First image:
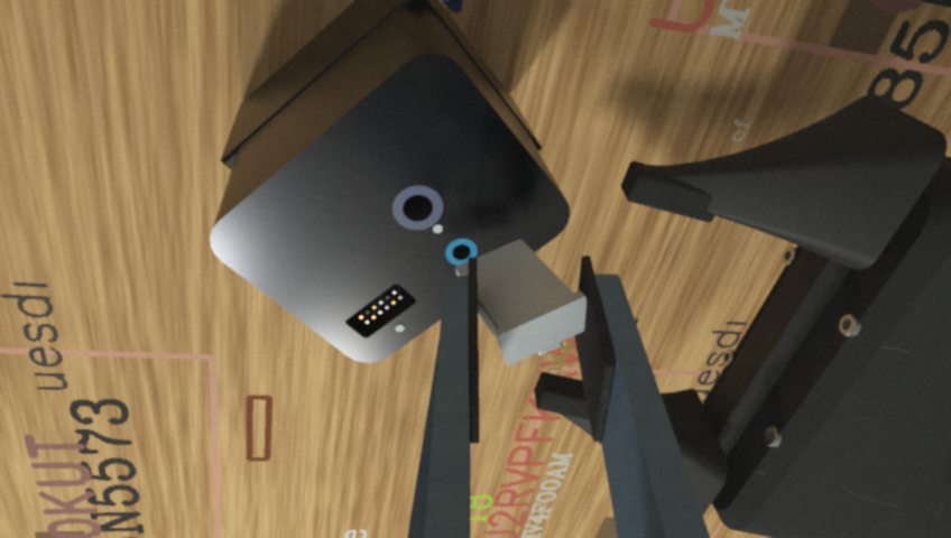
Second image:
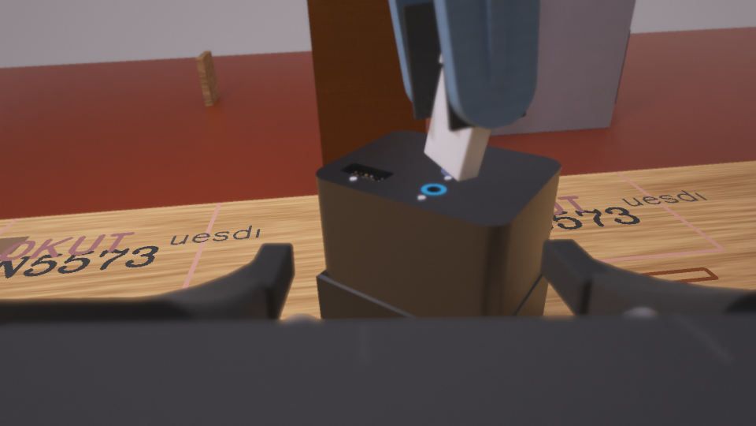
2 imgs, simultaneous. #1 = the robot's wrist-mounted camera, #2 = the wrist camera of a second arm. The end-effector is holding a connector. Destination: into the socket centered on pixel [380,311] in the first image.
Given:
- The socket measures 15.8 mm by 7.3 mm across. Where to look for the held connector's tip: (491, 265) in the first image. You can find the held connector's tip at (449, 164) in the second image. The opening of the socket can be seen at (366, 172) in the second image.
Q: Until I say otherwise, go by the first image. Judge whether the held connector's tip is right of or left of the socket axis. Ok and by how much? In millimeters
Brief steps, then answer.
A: Tip at (491, 265), socket at (380, 311)
Gap along the axis ≈ 9.0 mm
Pushed straight in, it lands at (484, 241)
Its miss has a component of 114.3 px right
Scale that way ≈ 4.55 px/mm
Offset = 114.3 / 4.55 = 25.1 mm
So: 25.1 mm right

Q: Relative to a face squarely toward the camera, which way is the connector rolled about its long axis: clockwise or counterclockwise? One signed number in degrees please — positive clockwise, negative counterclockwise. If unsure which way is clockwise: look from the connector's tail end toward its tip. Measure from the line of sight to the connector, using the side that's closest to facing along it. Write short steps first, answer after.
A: Across its tip, its midline runs from (458, 279) to (524, 250)
Square to the camera, that would run from (463, 288) to (520, 241)
So it's rolled about 19° clockwise
So: +19

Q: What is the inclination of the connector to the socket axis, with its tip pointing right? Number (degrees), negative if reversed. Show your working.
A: Tip at (491, 265)
20 mm back along its center line: (531, 313)
If it were straight, that would be at (512, 326)
The difference has a component of 21.2 px right
At about 5.54 px/mm, that's 21.2 / 5.54 = 3.8 mm
Its tail end leans asin(3.8 / 20) = 11° that way, so its tip points left
So: -11

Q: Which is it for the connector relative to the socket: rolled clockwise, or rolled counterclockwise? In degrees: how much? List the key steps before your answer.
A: Across its tip, its midline runs from (458, 279) to (524, 250)
Matched to the socket, that would run from (464, 289) to (518, 240)
So it's rolled about 23° clockwise
So: 23 deg clockwise

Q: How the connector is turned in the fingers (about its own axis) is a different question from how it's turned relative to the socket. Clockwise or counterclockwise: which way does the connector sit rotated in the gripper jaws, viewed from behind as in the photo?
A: Counterclockwise

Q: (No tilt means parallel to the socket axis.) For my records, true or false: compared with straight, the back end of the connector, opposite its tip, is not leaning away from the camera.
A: True

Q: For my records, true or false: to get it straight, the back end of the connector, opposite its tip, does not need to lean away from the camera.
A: False

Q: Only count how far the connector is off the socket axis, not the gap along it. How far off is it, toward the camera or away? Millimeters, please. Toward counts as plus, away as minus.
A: +13.4 mm

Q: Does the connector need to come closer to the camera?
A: No.
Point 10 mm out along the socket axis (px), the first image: (383, 340)
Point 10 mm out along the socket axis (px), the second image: (365, 140)
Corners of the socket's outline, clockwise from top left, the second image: (338, 170), (353, 162), (395, 173), (381, 182)
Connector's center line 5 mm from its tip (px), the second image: (454, 147)
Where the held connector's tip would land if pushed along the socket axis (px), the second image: (448, 195)
